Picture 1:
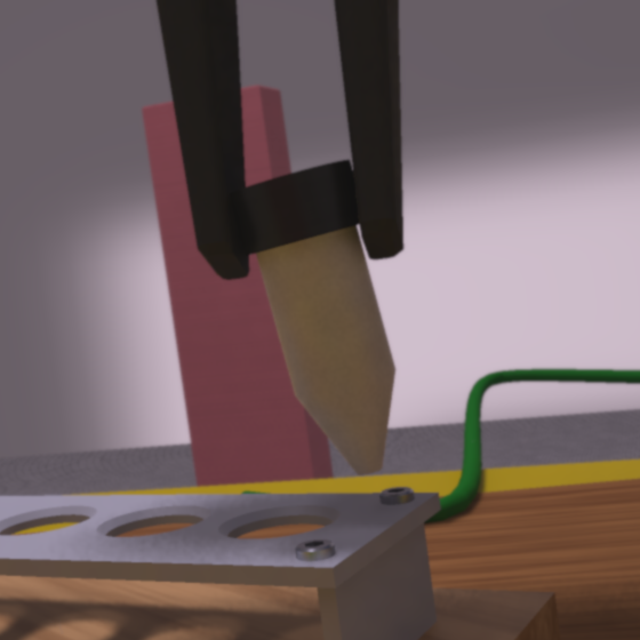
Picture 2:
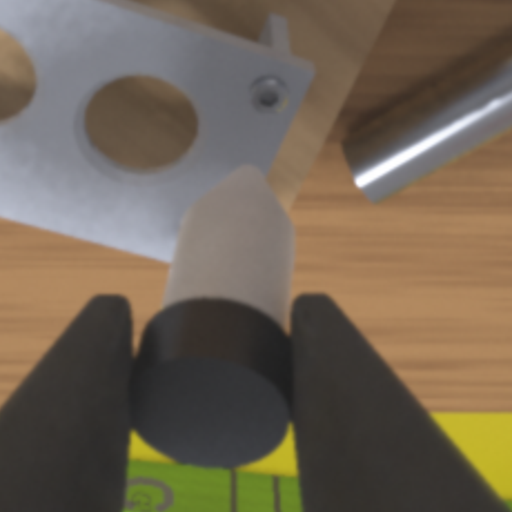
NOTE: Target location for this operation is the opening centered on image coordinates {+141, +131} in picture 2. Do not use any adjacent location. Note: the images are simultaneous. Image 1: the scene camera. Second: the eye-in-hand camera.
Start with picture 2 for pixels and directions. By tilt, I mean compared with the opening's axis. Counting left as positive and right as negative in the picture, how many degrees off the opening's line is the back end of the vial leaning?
7.5°
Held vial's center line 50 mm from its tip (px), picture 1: (289, 180)
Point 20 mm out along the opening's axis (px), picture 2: (135, 208)
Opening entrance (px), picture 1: (278, 521)
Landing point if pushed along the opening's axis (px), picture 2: (247, 147)
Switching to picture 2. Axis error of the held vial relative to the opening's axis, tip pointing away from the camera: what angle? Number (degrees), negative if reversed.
-0.3
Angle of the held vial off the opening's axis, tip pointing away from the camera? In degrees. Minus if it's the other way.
-0.3
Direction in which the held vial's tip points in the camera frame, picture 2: [0.11, -0.72, 0.69]
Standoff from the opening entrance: 7.8 mm
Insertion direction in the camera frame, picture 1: [0.14, 0.99, 0.08]
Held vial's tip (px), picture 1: (369, 471)
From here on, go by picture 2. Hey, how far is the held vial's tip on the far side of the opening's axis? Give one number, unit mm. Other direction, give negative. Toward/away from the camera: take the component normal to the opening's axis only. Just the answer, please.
2.5
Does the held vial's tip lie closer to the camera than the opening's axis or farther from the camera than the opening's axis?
Farther
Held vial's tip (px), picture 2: (248, 176)
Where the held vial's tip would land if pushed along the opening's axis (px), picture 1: (375, 517)
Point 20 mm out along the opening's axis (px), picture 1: (262, 407)
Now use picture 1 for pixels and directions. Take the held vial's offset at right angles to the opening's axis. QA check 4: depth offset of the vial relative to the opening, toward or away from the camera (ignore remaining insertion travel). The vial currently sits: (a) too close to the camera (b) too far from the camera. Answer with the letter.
a
